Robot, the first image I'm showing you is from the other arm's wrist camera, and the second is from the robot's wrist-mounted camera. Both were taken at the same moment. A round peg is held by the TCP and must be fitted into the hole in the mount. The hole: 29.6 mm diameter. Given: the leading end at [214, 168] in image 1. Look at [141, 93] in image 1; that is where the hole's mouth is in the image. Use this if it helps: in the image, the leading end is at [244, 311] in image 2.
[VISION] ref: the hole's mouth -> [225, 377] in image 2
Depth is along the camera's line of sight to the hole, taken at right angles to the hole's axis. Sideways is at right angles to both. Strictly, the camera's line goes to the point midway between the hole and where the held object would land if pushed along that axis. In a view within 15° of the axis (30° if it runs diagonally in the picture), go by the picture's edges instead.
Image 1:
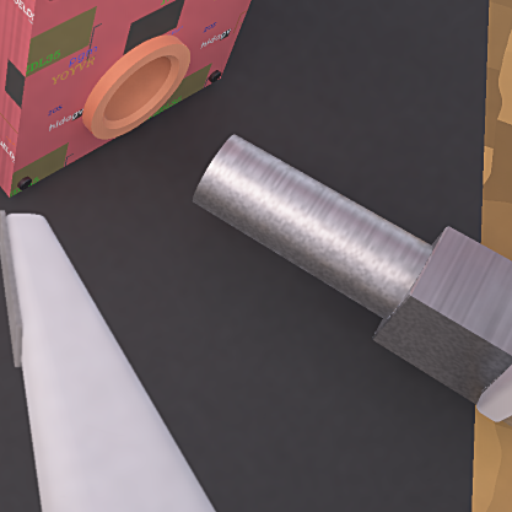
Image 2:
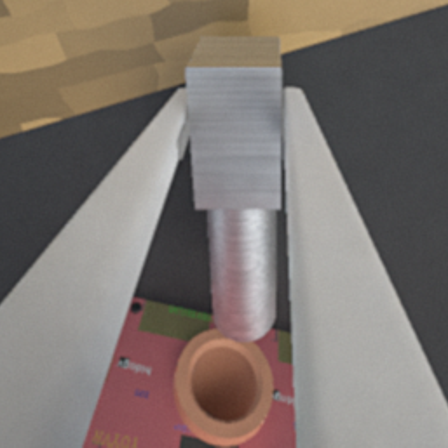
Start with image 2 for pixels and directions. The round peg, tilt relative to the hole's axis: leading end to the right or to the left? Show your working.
Leading end at [244, 311]
50 mm back along its center line: [242, 214]
If it were straight, that would be at [281, 218]
The difference has a component of 37.1 px to the left
At about 2.63 px/mm, that's 37.1 / 2.63 = 14.1 mm
Its tail end leans asin(14.1 / 50) = 16° that way, so its leading end points to the right
Answer: right

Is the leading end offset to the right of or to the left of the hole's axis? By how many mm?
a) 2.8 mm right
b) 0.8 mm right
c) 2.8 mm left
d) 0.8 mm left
c

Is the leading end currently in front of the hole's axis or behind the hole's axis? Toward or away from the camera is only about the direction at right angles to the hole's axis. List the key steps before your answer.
Image 2: leading end at [244, 311], hole at [225, 377]
Image 1: leading end at [214, 168], hole at [141, 93]
Let g be the gap along the axis, d the offset away from image 2's camera, and s the offset to the right in image 2
s ≈ -2.8 mm
In image 2 it looks 22.6 mm out along the axis: 0.57 g + 0.82 d + 0.01 s = 22.6
In image 1 it looks 33.8 mm out along the axis: 0.92 g + 0.25 d - 0.3 s = 33.8
Solving: g = 34.9 mm, d = 3.3 mm
Answer: behind

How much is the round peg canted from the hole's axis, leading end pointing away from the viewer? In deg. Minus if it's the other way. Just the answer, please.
6

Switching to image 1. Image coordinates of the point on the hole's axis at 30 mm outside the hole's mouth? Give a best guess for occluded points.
[202, 153]

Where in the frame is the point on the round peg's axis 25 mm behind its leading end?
[284, 210]

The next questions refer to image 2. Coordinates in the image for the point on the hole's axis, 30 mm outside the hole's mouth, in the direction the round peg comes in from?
[245, 329]

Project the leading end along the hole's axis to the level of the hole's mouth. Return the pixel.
[222, 368]

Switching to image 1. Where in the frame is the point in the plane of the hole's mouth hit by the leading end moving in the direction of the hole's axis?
[143, 97]
